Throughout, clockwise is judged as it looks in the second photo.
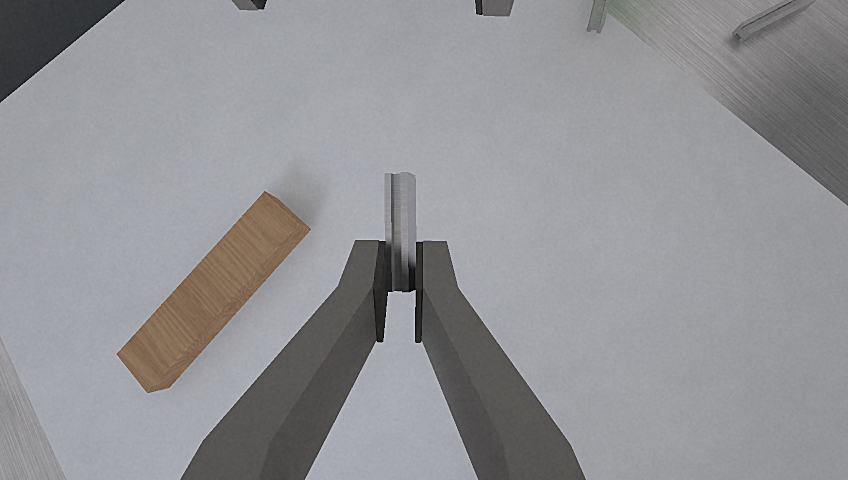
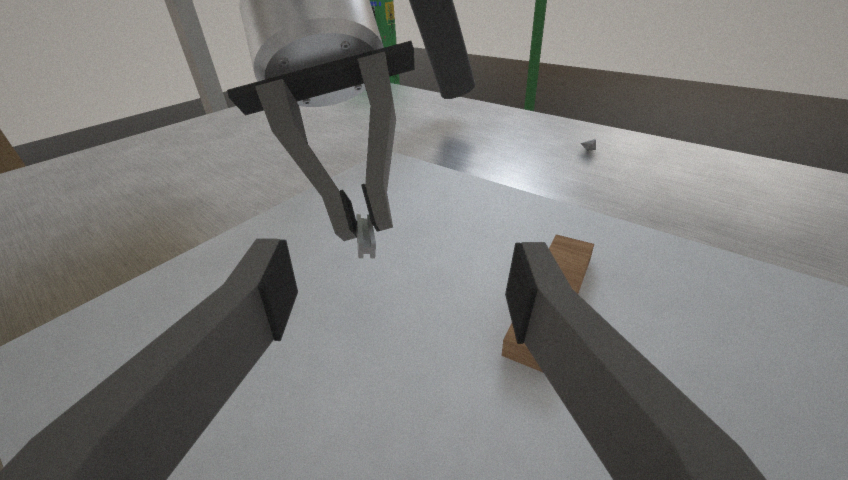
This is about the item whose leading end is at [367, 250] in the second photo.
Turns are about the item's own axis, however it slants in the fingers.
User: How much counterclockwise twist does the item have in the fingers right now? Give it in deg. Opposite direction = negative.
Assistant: -19.6

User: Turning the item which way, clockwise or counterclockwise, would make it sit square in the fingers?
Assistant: Counterclockwise
